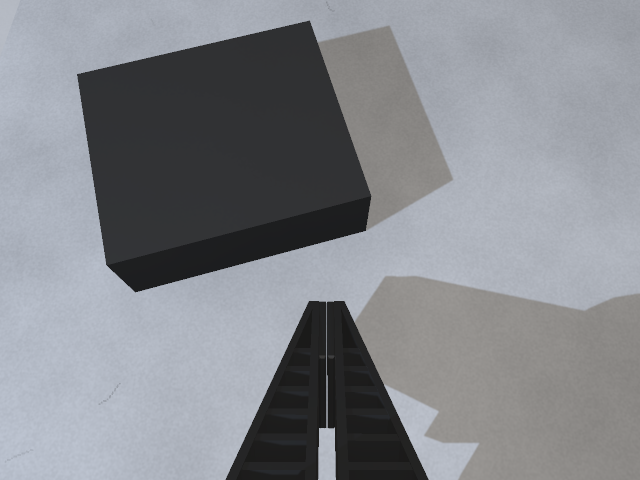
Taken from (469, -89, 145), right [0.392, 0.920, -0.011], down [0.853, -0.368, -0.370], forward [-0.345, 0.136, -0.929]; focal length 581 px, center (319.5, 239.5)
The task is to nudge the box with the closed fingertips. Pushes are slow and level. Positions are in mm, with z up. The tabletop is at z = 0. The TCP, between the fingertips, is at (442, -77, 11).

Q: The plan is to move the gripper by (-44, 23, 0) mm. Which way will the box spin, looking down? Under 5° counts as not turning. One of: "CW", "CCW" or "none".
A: CCW

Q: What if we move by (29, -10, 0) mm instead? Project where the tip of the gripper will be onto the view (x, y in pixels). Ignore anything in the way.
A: (337, 475)
